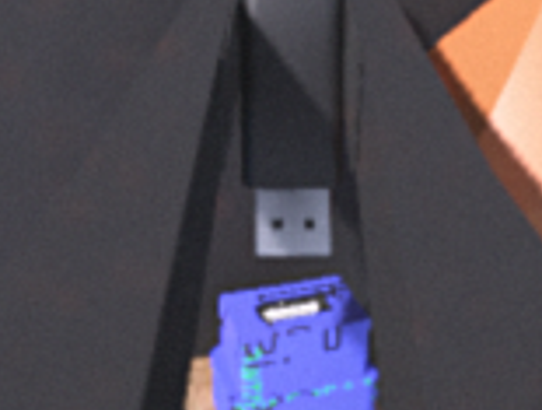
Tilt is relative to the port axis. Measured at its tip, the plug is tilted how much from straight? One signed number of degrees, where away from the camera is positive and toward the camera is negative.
-11°
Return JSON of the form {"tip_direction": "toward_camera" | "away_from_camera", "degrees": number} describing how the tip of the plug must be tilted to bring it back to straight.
{"tip_direction": "away_from_camera", "degrees": 11}
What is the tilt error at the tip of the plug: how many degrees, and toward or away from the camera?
11° toward the camera
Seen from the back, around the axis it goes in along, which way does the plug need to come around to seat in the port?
Counterclockwise
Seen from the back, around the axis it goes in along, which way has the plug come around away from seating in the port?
Clockwise
